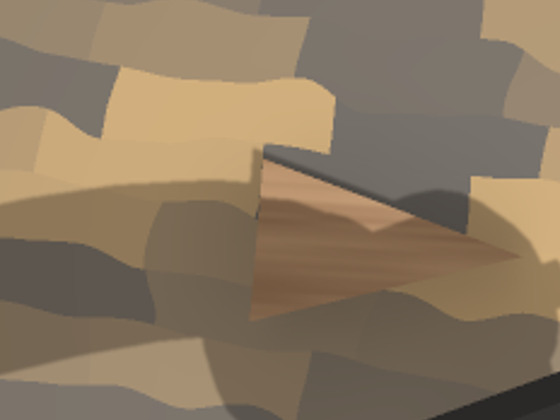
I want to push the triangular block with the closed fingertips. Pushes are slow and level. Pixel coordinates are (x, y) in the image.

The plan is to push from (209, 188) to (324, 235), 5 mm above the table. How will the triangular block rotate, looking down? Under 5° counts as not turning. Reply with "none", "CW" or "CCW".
none
